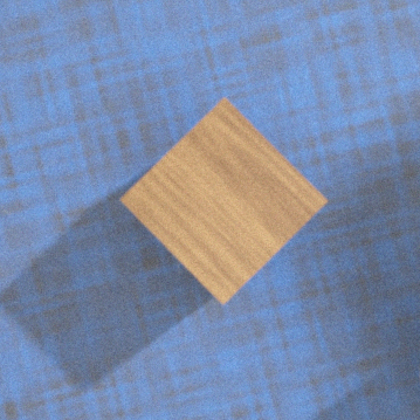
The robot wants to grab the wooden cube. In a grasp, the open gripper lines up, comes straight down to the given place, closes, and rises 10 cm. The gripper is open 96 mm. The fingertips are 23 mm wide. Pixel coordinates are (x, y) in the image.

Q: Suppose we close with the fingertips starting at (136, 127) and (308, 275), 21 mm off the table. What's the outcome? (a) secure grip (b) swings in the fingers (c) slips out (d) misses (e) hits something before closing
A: a
